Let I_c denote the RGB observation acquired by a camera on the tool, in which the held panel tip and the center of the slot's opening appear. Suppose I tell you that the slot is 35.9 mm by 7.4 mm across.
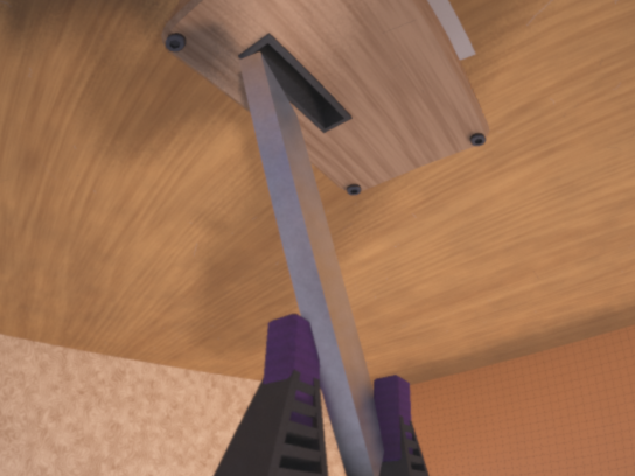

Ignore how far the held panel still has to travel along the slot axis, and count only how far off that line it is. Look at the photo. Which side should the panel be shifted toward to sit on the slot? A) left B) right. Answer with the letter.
B
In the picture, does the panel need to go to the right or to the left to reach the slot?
It needs to go to the right.
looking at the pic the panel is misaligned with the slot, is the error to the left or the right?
to the left
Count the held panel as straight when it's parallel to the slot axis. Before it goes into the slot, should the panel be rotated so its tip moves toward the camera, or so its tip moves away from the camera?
It should be rotated so its tip moves away from the camera.
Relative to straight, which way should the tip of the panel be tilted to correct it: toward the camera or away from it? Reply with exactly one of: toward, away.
away
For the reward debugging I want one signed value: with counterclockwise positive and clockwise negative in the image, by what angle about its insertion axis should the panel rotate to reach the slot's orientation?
21°
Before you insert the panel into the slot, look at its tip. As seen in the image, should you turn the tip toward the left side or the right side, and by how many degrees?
The right side, 14 degrees
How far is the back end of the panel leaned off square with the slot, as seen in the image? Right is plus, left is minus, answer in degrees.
14°
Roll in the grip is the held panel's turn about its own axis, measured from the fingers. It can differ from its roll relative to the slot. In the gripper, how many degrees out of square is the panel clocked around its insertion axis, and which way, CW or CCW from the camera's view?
21° CW
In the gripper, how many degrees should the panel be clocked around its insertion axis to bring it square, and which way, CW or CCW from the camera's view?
21° CCW
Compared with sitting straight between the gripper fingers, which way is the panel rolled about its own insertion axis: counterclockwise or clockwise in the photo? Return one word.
clockwise
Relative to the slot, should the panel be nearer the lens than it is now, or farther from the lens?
Farther
